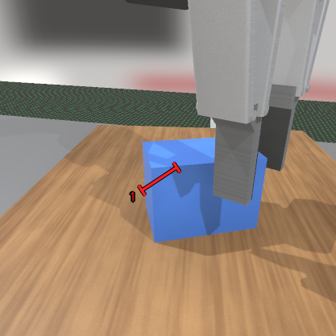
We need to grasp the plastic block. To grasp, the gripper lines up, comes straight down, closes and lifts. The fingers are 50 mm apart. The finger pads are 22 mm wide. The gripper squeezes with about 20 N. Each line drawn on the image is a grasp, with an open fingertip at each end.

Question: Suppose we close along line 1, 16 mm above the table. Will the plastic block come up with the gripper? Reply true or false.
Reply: false
